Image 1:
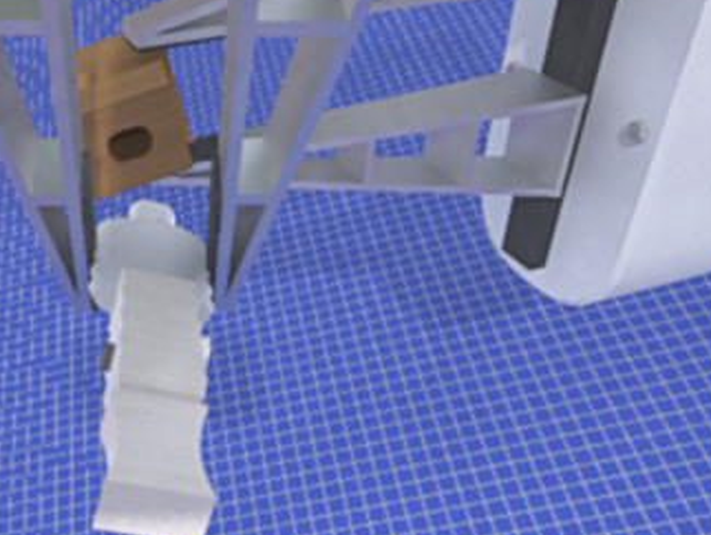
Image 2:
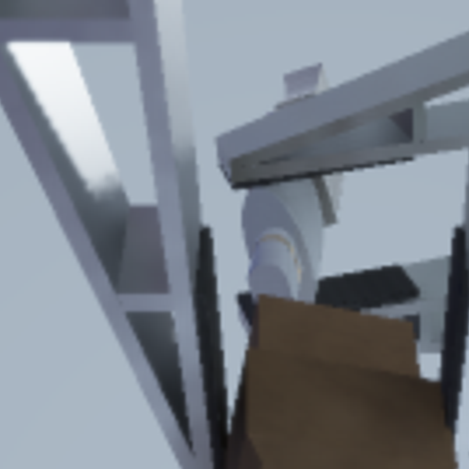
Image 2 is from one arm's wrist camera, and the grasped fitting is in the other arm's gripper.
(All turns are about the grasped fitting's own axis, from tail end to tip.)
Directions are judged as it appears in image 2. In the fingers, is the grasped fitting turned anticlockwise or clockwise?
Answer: anticlockwise

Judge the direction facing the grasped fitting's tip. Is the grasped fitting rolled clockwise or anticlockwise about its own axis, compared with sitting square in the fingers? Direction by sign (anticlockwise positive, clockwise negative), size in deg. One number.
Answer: 13.3

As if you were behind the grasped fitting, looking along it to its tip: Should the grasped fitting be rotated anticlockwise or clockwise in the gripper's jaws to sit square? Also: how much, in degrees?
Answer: 13.3 degrees anticlockwise

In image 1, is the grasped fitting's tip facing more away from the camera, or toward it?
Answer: away

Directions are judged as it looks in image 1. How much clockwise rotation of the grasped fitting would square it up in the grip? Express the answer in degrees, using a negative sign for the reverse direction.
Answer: -13.3
